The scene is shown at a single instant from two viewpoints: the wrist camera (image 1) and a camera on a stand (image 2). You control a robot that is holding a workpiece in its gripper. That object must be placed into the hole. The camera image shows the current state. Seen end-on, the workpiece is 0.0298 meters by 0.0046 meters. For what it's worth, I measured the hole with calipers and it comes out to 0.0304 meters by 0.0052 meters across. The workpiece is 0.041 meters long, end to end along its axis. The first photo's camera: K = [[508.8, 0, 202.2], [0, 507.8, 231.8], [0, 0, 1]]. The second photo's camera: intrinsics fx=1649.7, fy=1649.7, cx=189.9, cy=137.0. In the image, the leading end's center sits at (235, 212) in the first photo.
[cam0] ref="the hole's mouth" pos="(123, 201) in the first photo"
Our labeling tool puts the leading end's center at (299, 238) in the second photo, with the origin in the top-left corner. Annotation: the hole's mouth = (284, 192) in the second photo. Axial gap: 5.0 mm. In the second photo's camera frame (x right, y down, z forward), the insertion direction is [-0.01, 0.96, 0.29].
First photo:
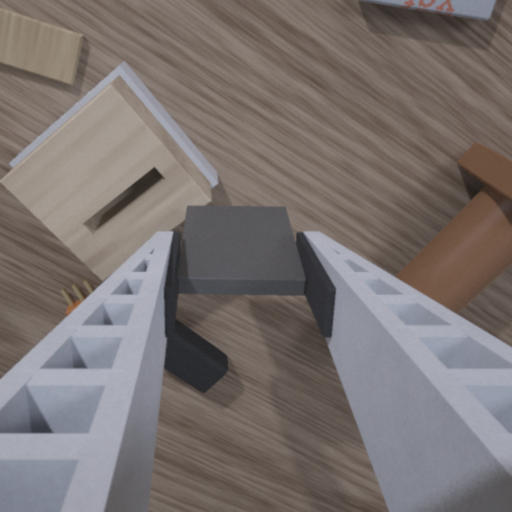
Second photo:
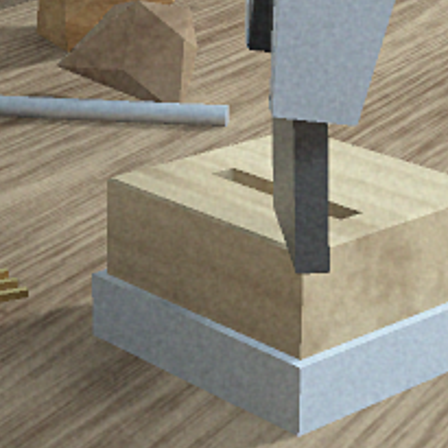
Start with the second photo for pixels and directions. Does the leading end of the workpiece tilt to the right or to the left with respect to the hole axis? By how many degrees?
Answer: right, 2°
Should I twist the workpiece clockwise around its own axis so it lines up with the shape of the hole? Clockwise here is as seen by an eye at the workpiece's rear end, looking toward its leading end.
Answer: no
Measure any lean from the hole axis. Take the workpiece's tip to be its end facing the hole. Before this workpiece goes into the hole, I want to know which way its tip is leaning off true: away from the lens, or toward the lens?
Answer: Toward the lens
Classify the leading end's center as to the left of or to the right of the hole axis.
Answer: right
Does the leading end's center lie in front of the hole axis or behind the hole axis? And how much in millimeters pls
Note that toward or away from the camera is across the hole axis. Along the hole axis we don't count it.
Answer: in front, 34.8 mm
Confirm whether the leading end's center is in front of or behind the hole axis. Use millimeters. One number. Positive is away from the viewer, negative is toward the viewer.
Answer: -34.8
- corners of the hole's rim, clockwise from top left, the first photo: (82, 223), (154, 166), (165, 179), (93, 235)
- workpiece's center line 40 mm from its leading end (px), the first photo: (241, 285)
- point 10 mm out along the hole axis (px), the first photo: (118, 214)
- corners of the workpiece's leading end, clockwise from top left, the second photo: (273, 208), (303, 207), (329, 273), (295, 274)
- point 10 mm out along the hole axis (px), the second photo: (285, 134)
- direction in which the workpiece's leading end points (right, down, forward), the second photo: [0.03, 0.96, 0.26]
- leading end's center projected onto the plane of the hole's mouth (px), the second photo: (298, 270)
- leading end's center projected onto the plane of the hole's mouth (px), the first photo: (234, 206)
